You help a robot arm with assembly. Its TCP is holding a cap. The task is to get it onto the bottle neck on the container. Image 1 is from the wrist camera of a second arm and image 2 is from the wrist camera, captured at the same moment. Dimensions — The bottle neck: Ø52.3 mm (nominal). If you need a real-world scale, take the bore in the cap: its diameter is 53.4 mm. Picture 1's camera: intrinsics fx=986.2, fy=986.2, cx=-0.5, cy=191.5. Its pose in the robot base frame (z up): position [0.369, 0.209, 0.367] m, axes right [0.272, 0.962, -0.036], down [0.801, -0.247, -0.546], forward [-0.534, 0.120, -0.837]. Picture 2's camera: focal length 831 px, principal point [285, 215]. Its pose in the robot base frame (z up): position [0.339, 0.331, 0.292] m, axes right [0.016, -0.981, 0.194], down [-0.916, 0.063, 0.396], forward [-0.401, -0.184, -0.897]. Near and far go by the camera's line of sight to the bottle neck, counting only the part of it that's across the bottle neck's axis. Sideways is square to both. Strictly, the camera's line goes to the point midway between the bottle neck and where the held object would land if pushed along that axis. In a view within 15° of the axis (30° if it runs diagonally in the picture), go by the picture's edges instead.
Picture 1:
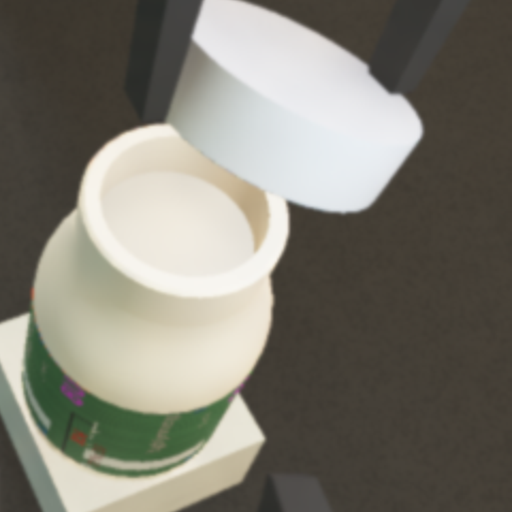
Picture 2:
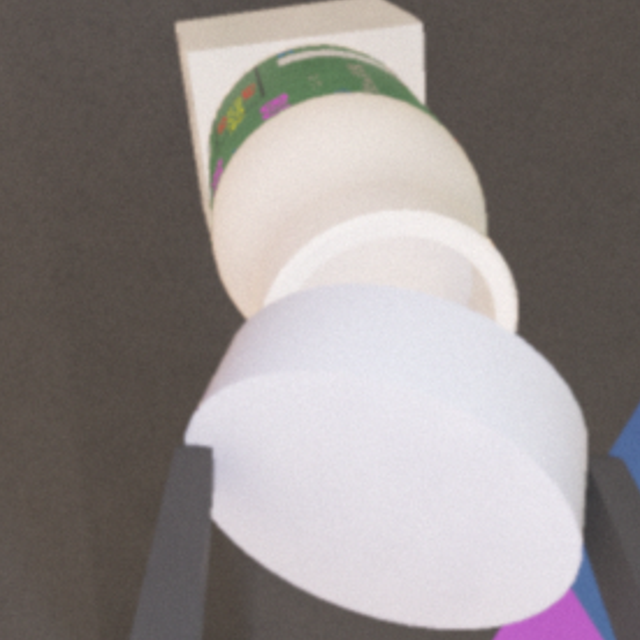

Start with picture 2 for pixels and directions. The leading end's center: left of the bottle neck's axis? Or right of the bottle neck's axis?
Left
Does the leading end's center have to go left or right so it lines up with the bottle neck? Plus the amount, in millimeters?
Right, 4.7 mm
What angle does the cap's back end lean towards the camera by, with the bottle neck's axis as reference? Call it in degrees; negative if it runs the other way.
-4
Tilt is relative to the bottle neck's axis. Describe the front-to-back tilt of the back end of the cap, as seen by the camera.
Leaning away from the camera
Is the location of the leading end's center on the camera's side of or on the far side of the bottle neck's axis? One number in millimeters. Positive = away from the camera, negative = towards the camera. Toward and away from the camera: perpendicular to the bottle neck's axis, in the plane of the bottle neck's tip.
-8.6
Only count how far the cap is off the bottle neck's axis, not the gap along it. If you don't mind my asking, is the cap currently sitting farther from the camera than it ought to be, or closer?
closer
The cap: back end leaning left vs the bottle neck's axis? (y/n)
Yes
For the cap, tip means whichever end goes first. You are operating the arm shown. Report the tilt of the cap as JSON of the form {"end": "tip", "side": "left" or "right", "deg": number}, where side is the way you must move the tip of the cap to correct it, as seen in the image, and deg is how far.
{"end": "tip", "side": "left", "deg": 28}
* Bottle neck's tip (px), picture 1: [184, 203]
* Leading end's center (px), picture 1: [258, 129]
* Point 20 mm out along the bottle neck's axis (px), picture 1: [201, 154]
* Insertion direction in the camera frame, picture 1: [-0.05, 0.57, 0.82]
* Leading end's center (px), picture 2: [395, 420]
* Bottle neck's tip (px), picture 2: [390, 333]
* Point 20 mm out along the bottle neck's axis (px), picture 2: [415, 394]
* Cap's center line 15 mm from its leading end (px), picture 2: [372, 501]
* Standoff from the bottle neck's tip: 34.7 mm
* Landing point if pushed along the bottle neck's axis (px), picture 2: [355, 307]
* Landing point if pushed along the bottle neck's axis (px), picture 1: [222, 217]
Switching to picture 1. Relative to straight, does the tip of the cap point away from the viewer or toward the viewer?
toward
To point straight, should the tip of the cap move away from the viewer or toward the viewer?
away
